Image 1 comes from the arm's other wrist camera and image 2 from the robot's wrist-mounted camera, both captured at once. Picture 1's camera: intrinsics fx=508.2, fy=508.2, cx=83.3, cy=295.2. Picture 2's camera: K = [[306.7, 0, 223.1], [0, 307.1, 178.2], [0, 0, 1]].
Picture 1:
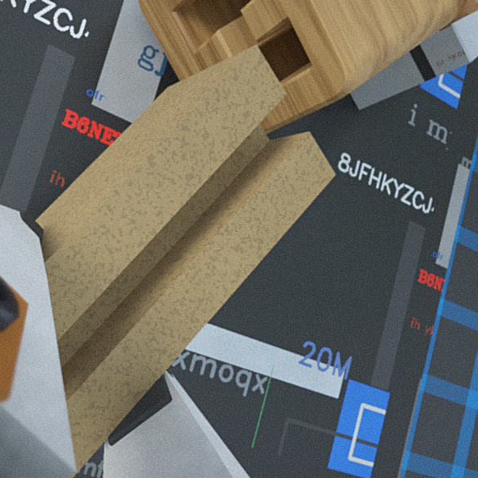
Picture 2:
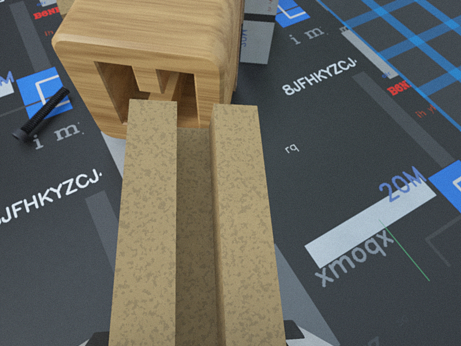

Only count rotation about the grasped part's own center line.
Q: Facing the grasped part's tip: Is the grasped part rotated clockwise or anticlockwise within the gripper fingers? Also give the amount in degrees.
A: Anticlockwise, 4°

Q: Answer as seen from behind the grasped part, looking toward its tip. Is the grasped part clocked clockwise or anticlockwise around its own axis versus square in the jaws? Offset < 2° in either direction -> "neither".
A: Clockwise
